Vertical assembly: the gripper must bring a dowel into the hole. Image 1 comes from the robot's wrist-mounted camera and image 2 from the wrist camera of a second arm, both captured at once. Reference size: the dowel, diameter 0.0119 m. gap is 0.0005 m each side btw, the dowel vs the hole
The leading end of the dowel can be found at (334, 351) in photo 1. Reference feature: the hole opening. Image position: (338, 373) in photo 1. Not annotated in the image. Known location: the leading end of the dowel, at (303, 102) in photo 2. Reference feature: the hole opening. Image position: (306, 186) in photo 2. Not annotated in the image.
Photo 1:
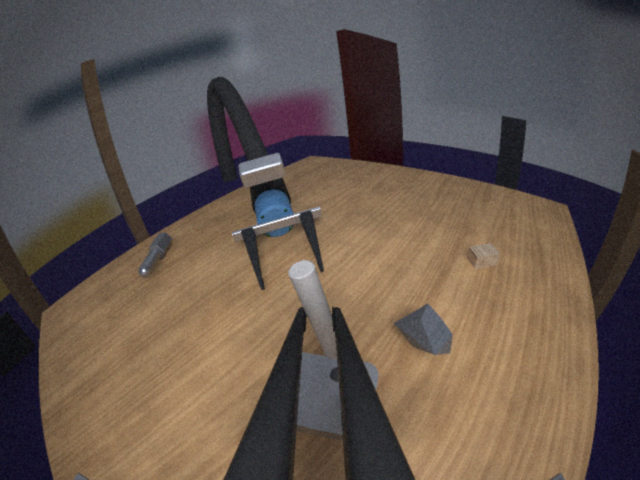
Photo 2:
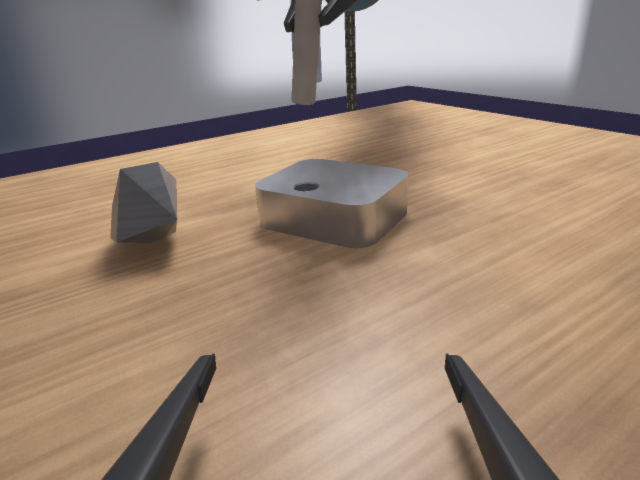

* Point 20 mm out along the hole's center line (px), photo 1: (336, 360)
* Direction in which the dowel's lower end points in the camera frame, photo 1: [0.25, 0.80, 0.54]
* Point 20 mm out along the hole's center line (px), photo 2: (303, 149)
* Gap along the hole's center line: 42.0 mm
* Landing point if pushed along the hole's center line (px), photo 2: (308, 182)
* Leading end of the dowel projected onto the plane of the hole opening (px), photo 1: (339, 380)
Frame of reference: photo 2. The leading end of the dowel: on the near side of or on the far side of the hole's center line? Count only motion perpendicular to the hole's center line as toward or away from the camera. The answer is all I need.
Far side
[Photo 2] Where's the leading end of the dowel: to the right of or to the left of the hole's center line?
Right
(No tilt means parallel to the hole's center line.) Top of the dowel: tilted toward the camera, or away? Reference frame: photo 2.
Toward
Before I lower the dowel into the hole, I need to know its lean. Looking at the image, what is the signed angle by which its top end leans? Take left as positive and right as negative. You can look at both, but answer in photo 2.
-7°
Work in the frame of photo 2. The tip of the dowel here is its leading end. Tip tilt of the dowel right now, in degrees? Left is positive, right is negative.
+7°
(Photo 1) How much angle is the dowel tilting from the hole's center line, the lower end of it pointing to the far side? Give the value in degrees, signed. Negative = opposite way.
-1
